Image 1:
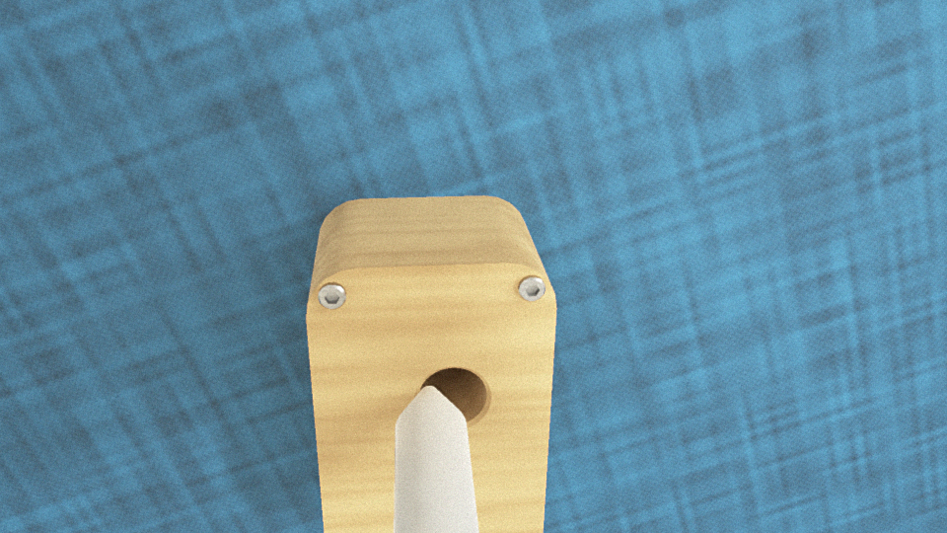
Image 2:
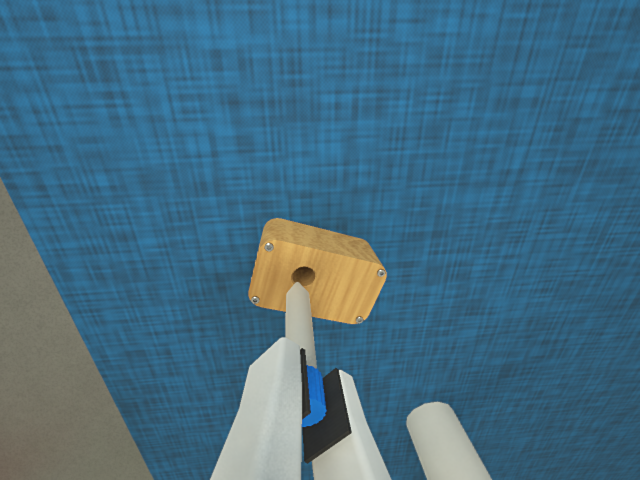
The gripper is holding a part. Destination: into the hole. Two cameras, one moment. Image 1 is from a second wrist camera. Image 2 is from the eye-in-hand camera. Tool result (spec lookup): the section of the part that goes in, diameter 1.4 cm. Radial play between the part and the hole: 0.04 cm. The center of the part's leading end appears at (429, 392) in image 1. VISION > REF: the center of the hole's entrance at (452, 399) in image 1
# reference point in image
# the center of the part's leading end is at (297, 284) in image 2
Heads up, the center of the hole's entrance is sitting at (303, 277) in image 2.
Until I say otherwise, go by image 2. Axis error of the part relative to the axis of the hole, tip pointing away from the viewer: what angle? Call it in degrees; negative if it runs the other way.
-1
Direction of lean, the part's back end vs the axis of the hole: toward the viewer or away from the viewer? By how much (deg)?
Away, 1 degree
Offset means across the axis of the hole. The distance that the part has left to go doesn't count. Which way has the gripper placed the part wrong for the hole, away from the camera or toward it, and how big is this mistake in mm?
Away from the camera, 3.8 mm.
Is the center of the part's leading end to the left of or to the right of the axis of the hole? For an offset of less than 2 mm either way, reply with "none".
Left
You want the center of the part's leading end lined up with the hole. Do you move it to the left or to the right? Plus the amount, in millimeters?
Right, 4.6 mm
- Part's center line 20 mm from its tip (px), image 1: (432, 453)
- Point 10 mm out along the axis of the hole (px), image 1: (456, 428)
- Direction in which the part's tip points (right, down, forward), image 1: [-0.08, -0.42, 0.90]
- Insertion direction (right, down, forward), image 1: [-0.10, -0.42, 0.90]
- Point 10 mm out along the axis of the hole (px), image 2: (304, 286)
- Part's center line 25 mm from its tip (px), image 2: (298, 310)
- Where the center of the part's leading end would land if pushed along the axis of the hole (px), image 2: (297, 283)
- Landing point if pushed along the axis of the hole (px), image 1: (428, 388)
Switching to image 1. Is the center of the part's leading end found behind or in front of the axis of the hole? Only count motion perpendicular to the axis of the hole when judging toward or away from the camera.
In front
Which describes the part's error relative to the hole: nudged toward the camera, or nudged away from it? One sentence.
It's nudged toward the camera.
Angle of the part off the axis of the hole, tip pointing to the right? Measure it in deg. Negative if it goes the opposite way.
1
